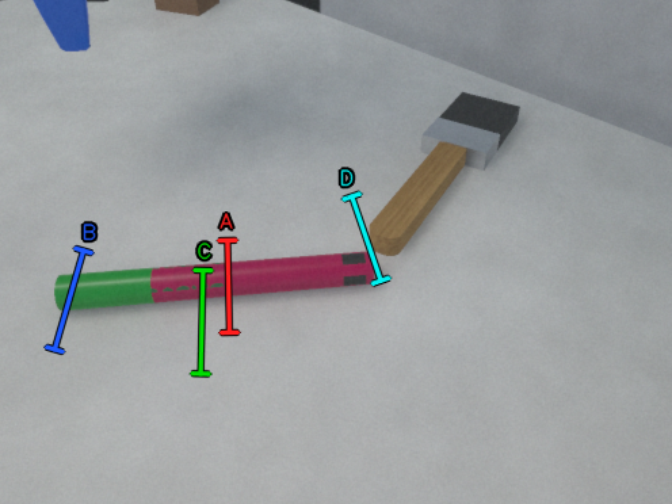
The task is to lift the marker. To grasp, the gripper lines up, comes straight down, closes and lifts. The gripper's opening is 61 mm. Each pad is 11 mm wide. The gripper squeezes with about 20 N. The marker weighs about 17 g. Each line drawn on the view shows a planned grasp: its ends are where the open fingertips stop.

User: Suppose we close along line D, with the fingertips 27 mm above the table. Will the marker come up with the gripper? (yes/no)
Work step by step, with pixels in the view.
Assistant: Open fingertips: (351, 196) and (380, 280)
Way in: clear.
Between the pads: nothing. They close 11 mm short of it.
Answer: no
